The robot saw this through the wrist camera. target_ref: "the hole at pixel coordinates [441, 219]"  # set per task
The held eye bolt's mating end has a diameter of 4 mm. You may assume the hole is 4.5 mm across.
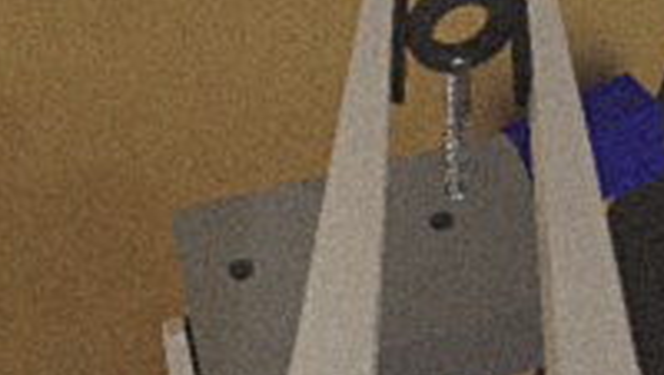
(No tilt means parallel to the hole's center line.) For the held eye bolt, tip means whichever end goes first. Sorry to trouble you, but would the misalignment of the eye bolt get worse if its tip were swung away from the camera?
No

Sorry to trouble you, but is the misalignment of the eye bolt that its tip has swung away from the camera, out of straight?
No

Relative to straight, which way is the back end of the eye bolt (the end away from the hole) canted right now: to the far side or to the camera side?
Far side

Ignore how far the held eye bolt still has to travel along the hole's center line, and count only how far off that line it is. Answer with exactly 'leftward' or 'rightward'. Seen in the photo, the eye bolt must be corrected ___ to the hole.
leftward

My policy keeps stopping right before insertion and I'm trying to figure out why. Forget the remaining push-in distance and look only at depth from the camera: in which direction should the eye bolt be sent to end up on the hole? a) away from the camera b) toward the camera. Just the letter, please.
a

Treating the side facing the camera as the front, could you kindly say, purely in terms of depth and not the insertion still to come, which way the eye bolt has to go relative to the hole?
Toward the back
